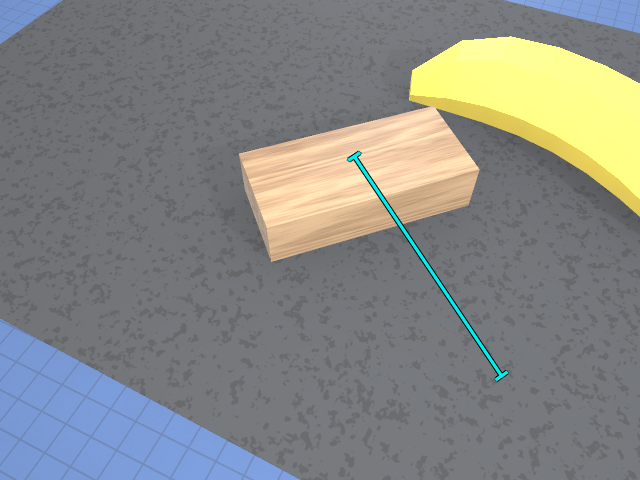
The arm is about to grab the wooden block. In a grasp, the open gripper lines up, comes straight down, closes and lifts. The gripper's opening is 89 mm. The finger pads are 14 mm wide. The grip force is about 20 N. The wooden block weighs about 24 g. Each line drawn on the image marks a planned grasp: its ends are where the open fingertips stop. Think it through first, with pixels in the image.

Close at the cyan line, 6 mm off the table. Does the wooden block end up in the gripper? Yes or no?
Open fingertips: [354, 156] and [501, 375]
Way in: a finger hits the wooden block at [374, 126].
Answer: No
